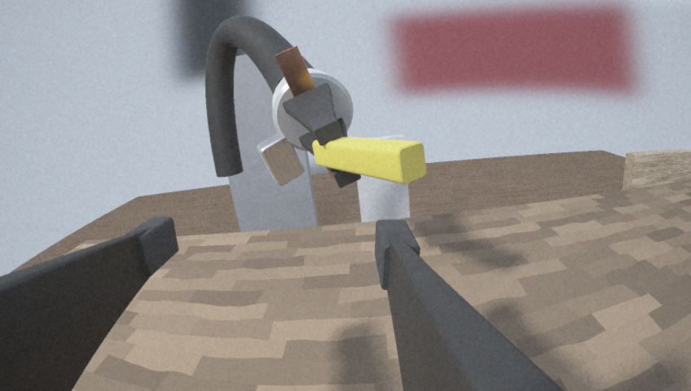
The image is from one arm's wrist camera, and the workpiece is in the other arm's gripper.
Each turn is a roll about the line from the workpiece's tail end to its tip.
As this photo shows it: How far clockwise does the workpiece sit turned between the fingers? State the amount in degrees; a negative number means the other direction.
17

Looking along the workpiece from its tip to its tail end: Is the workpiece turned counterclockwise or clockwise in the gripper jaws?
Clockwise

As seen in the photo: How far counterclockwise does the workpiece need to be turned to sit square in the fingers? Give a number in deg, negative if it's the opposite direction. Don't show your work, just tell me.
17

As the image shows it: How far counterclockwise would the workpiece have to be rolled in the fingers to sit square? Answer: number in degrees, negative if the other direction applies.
17
